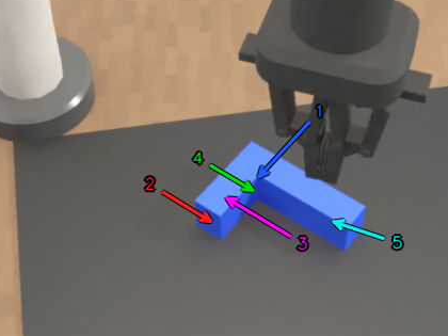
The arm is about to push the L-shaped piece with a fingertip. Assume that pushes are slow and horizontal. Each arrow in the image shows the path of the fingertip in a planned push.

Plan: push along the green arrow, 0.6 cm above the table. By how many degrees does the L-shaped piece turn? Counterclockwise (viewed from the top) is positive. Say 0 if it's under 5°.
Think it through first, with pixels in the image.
The push goes from (210, 165) to (252, 190).
In the image, it goes mostly right.
The center of mass is at (275, 197). Projected to the push's height, it's at (275, 203).
The push's line passes through the center of mass.
Pushing right, through the center of mass, slides it with almost no turn.
Answer: 0
